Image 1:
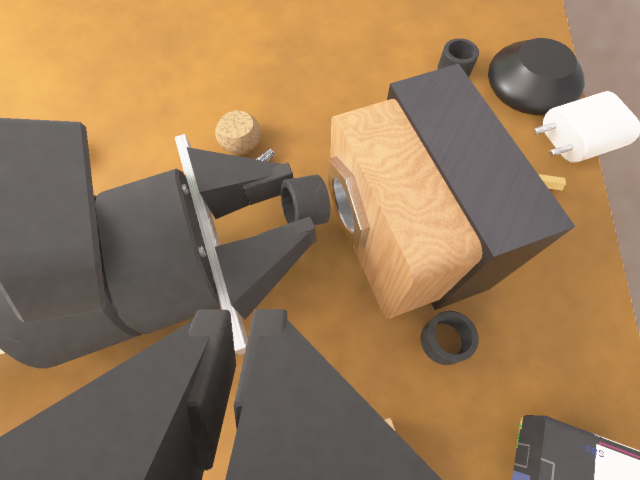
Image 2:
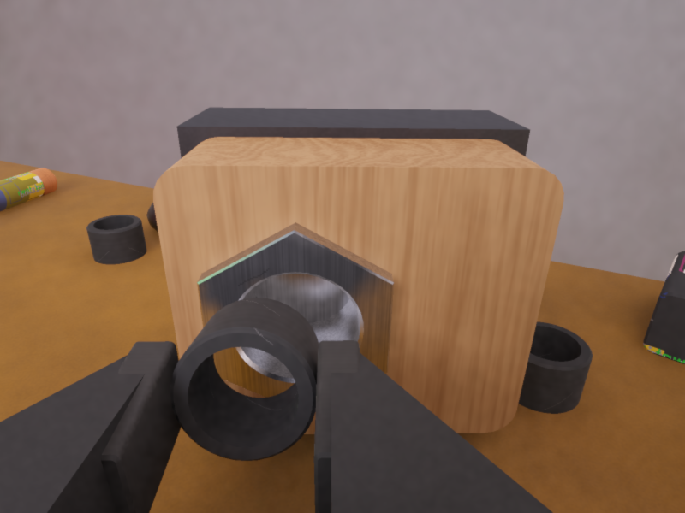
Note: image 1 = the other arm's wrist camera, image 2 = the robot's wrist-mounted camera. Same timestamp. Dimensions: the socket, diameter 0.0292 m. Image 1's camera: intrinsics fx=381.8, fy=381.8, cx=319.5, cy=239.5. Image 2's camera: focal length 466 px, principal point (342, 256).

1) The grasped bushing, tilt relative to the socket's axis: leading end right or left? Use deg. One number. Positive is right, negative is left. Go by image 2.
2.8
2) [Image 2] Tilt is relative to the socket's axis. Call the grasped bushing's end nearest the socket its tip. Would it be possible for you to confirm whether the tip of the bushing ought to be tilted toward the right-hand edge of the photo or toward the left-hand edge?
It ought to be tilted toward the left-hand edge.
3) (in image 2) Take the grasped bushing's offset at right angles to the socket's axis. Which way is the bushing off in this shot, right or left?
It's off to the left.
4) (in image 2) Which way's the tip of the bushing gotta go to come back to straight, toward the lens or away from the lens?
Toward
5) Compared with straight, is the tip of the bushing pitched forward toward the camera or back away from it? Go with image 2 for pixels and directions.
The tip is pitched back away from the camera.
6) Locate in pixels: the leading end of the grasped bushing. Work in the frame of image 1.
(320, 199)
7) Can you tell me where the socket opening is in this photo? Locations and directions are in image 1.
(342, 205)
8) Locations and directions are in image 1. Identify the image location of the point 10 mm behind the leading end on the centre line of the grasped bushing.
(302, 202)
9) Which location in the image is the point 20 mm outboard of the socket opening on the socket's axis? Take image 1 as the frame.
(306, 217)
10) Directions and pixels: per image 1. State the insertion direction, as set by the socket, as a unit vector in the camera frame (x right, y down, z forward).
[0.94, -0.32, 0.13]
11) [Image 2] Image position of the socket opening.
(297, 331)
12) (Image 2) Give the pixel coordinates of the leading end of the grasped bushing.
(259, 356)
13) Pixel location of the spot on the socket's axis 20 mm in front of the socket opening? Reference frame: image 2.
(290, 390)
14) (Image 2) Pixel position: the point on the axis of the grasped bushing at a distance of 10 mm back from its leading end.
(251, 378)
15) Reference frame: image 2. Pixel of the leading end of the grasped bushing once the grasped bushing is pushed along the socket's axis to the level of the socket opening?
(265, 330)
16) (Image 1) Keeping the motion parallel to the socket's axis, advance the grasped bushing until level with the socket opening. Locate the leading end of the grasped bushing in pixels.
(337, 193)
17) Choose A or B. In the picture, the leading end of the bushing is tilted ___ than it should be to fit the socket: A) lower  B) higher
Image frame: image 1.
A
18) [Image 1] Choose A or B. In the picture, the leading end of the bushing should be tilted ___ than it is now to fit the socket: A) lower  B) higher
B
